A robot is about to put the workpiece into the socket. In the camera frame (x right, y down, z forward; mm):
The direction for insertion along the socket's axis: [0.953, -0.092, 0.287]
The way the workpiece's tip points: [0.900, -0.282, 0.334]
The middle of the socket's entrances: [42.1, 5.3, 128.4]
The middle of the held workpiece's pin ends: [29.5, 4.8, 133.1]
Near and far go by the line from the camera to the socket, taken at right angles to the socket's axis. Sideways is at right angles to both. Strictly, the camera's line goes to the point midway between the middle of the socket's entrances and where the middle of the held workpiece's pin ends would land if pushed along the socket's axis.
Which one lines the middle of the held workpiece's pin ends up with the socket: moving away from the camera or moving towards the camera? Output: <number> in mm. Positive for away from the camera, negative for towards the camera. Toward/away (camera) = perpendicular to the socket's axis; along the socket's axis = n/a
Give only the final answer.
-8.0

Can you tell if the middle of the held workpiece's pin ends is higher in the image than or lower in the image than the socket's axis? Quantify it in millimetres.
higher, 2.3 mm

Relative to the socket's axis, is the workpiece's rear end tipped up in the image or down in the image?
down

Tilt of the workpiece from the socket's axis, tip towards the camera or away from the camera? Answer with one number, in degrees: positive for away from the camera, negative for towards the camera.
2.4
